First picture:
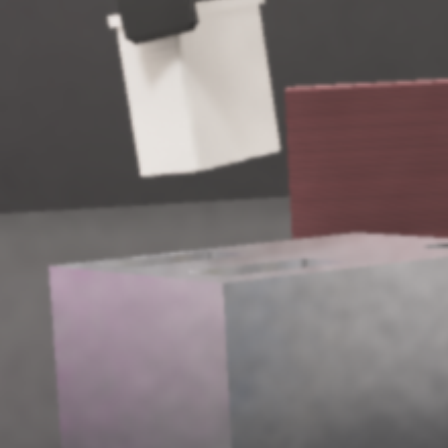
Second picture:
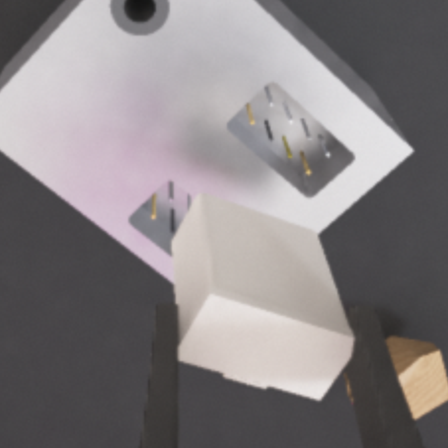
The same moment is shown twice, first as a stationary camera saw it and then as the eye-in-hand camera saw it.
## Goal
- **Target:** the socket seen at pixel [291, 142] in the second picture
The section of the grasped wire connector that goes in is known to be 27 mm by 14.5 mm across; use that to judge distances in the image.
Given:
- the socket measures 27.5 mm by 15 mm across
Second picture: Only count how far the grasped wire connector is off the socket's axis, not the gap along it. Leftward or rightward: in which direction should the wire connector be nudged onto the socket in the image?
Rightward

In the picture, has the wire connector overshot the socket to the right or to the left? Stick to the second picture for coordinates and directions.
It has overshot to the left.

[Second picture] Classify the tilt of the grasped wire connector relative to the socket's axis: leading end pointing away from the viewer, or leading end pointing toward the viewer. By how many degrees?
6 degrees toward

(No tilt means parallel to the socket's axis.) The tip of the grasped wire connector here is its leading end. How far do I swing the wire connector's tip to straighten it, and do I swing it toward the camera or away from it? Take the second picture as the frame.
6°, away from the camera

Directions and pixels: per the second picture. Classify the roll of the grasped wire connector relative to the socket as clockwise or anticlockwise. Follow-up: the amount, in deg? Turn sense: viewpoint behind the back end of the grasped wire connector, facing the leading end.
19 degrees anticlockwise

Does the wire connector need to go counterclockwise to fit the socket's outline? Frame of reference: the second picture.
No

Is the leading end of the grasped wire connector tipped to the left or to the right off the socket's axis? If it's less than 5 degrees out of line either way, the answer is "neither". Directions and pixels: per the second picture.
neither

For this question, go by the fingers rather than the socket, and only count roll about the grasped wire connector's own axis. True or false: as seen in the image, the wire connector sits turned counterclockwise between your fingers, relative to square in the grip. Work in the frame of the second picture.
False

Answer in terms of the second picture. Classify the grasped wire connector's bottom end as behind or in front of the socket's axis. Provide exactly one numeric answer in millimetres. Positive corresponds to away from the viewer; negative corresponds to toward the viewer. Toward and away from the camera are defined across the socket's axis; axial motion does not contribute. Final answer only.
9.3

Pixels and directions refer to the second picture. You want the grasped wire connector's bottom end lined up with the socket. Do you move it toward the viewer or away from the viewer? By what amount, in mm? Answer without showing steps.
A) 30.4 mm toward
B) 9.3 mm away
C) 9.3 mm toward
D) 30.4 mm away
C

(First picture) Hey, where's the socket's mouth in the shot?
(268, 266)

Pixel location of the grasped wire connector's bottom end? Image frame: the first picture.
(211, 163)

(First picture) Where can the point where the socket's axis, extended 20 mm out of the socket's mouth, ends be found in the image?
(262, 158)

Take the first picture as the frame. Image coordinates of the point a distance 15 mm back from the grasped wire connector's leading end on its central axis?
(199, 84)

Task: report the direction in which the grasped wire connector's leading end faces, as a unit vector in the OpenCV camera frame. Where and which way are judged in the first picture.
[0.15, 0.96, 0.23]

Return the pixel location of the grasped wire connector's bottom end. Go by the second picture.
(244, 238)

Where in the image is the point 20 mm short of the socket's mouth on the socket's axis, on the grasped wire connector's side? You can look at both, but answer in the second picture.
(306, 185)

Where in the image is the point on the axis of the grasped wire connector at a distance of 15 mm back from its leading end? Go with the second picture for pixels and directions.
(254, 288)

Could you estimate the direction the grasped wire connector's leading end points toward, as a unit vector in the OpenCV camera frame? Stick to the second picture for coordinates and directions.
[-0.06, -0.46, 0.89]

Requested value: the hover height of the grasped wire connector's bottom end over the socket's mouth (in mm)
18.8

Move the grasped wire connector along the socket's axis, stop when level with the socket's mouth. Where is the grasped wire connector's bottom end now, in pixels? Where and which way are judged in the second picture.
(237, 192)

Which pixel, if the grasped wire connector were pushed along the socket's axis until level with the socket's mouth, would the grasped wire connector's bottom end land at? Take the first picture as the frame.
(217, 262)

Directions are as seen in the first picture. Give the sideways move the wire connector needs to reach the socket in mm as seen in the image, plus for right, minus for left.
+9.6 mm

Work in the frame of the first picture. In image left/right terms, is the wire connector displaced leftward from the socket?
Yes
